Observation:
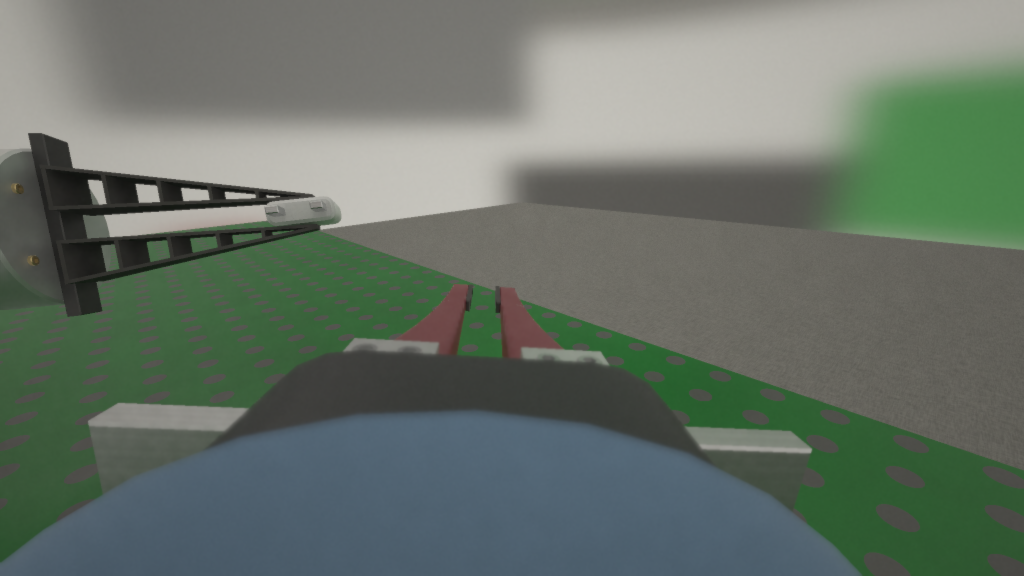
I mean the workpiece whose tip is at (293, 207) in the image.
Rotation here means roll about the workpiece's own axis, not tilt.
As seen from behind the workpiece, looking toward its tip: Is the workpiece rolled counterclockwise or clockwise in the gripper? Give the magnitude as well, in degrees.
Clockwise, 3.1°

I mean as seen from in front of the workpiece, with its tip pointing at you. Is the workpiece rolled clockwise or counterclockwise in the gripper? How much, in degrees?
Counterclockwise, 3.1°

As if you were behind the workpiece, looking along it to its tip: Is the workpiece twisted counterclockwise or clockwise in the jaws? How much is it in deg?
Clockwise, 3.1°

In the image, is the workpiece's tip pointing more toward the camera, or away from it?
Toward

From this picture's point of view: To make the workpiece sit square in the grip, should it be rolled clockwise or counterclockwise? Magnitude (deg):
Clockwise, 3.1°
